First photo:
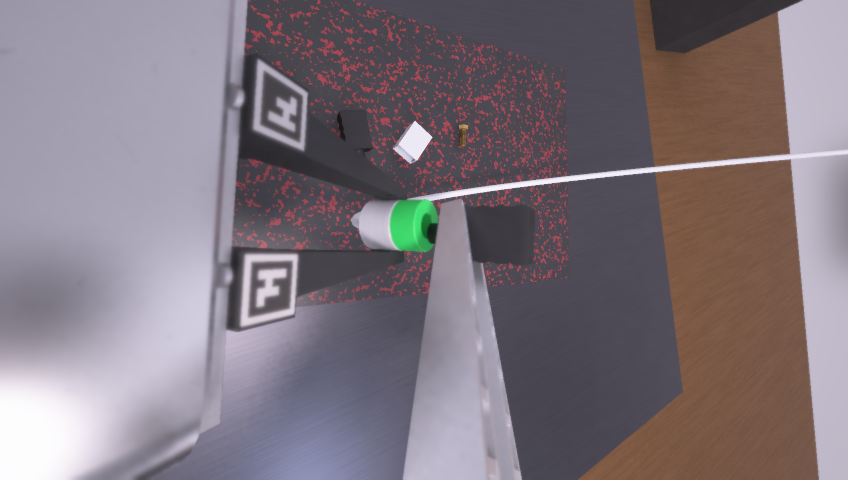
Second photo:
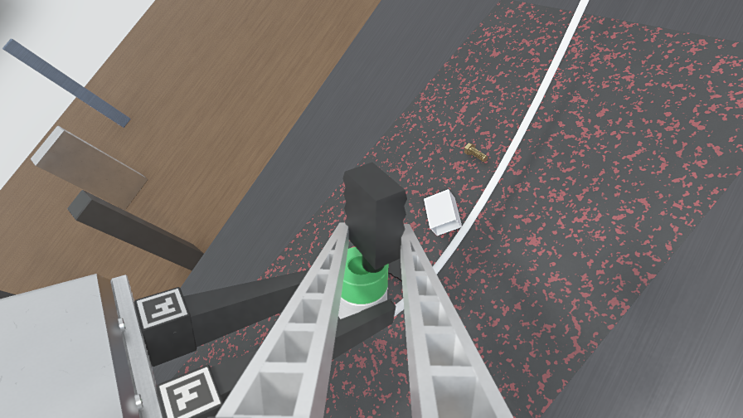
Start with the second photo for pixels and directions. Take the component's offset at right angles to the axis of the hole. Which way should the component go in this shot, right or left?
It should go left.
